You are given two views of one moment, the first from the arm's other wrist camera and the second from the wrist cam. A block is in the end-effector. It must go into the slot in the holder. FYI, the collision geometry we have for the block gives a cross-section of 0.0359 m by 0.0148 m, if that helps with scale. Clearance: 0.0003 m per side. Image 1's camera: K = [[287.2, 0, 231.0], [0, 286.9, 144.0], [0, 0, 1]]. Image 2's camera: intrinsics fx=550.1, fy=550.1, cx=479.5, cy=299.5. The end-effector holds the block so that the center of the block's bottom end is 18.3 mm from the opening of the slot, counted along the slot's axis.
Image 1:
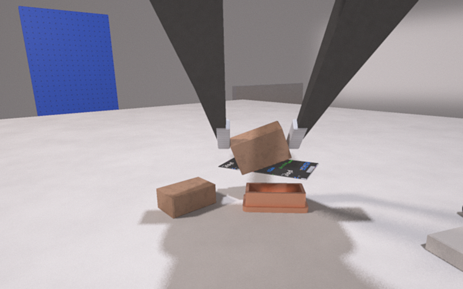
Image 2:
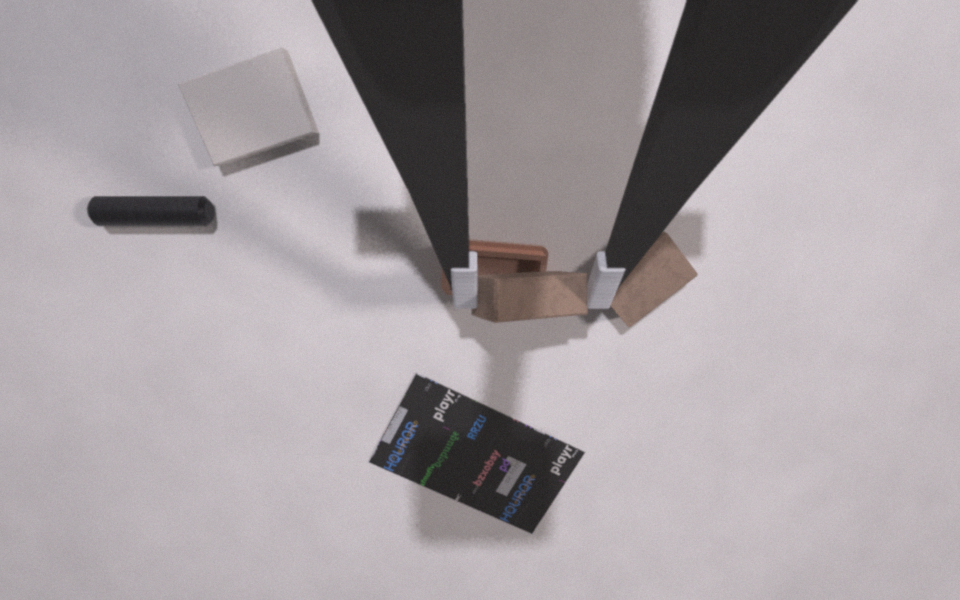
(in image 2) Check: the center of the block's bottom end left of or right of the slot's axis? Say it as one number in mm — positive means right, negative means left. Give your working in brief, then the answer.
Leading end at (514, 292), slot at (495, 275)
Gap along the axis ≈ 18.3 mm
Pushed straight in, it lands at (510, 280)
Its miss has a component of 15.2 px right
Scale that way ≈ 2.4 px/mm
Offset = 15.2 / 2.4 = 6.3 mm
Answer: 6.3

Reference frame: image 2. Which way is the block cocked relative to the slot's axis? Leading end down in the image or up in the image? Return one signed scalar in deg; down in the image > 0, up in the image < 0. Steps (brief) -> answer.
Leading end at (514, 292)
20 mm back along its center line: (537, 296)
If it were straight, that would be at (518, 307)
The difference has a component of 9.2 px up in the image
At about 2.74 px/mm, that's 9.2 / 2.74 = 3.4 mm
Its tail end leans asin(3.4 / 20) = 10° that way, so its leading end points down in the image
Answer: 10

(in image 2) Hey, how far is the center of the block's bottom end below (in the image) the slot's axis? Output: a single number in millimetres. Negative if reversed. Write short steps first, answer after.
Leading end at (514, 292), slot at (495, 275)
Gap along the axis ≈ 18.3 mm
Pushed straight in, it lands at (510, 280)
Its miss has a component of 5.4 px down in the image
Scale that way ≈ 2.34 px/mm
Offset = 5.4 / 2.34 = 2.3 mm
Answer: 2.3

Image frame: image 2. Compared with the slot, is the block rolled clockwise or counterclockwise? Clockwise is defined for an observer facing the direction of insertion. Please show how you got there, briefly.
Across its leading end, its midline runs from (513, 275) to (514, 308)
Matched to the slot, that would run from (515, 275) to (513, 309)
So it's rolled about 5° counterclockwise
Answer: Counterclockwise
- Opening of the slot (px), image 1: (274, 187)
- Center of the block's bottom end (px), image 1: (265, 162)
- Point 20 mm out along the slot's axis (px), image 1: (275, 160)
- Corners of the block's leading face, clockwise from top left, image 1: (242, 166), (286, 150), (290, 158), (243, 174)
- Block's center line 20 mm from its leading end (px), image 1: (256, 138)
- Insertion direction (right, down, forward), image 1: [0.02, 0.97, 0.23]
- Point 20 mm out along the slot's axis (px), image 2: (497, 287)
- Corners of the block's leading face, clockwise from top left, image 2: (471, 277), (553, 272), (553, 305), (473, 312)
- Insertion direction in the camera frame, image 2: [-0.02, -0.28, 0.96]
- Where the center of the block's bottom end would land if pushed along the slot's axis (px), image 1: (265, 186)

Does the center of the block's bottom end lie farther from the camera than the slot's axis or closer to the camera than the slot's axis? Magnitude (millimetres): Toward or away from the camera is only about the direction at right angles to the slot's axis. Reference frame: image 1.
Farther, 1.5 mm

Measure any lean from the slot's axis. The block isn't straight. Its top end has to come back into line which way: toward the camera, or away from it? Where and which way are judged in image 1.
away

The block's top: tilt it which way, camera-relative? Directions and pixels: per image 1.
Away from the camera.
